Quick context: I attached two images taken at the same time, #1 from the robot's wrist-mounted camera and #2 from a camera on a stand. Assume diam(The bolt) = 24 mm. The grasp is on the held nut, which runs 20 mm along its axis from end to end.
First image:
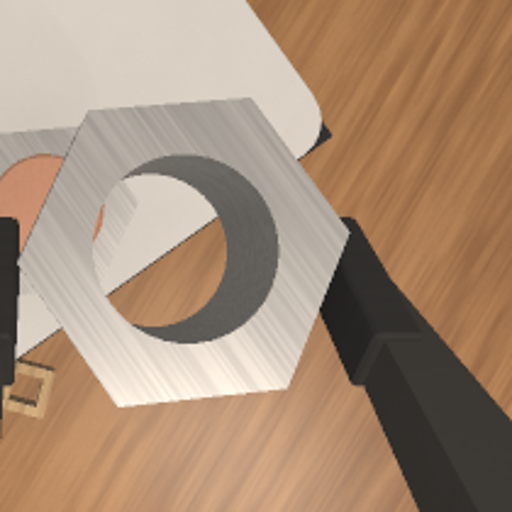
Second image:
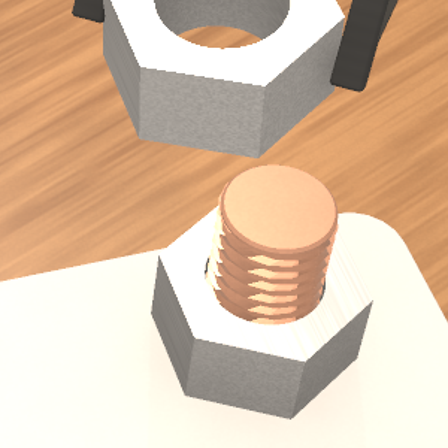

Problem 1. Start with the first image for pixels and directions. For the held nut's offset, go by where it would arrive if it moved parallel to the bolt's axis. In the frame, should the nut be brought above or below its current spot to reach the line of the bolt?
Above

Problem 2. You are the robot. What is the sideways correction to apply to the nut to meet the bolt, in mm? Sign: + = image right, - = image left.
-17.2 mm

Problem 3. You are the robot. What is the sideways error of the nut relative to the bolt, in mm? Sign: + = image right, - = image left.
+17.2 mm

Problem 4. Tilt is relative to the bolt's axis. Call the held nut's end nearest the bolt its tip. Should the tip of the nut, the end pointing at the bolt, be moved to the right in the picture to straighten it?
Yes

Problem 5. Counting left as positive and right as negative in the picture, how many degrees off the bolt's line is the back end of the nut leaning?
-3°

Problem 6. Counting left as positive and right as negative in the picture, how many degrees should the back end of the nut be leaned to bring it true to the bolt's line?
3°

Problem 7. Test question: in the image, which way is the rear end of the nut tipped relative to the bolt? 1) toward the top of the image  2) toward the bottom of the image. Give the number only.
1
